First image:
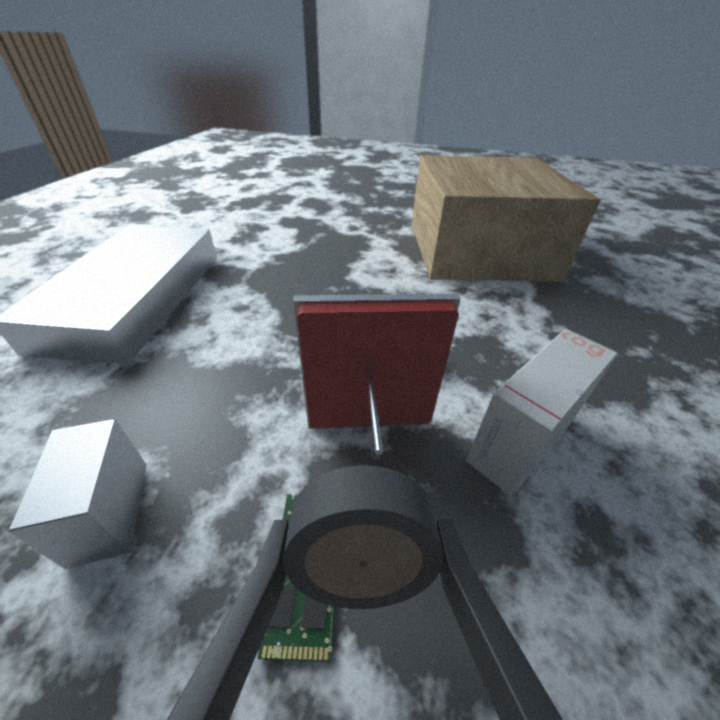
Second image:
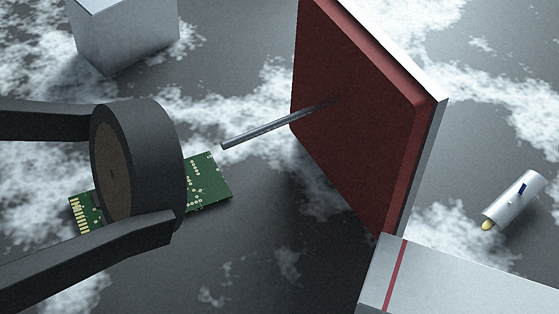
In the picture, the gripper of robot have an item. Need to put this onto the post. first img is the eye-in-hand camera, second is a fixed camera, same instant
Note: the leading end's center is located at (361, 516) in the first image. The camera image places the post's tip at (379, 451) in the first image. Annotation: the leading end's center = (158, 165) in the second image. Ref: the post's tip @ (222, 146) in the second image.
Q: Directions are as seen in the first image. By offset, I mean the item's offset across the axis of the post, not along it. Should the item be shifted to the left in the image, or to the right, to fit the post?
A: It should be shifted to the right.
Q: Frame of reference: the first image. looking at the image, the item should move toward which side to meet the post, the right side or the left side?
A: the right side
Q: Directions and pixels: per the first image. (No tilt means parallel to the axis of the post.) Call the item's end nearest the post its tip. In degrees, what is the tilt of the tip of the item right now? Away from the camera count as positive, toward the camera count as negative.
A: +14.7°
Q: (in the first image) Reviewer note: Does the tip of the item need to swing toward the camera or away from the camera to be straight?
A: The tip needs to swing 14.7° toward the camera.
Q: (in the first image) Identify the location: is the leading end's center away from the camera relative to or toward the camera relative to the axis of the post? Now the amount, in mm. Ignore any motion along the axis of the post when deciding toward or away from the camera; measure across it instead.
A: Away, 6.1 mm
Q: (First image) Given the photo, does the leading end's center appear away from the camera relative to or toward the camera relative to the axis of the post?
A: Away
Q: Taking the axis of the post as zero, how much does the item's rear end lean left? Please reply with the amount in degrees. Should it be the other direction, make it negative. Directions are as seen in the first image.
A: 1.3
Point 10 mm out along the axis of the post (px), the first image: (382, 474)
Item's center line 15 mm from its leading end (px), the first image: (363, 555)
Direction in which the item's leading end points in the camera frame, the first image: [-0.02, -0.46, 0.89]
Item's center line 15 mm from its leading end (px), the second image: (119, 173)
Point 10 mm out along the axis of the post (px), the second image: (197, 156)
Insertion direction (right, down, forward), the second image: [0.86, -0.37, 0.35]
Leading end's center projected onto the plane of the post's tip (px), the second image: (212, 143)
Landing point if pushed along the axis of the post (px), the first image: (358, 462)
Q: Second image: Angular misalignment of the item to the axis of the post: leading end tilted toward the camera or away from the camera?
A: Away
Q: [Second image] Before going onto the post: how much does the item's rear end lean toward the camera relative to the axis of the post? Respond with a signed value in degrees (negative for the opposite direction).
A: 10.1
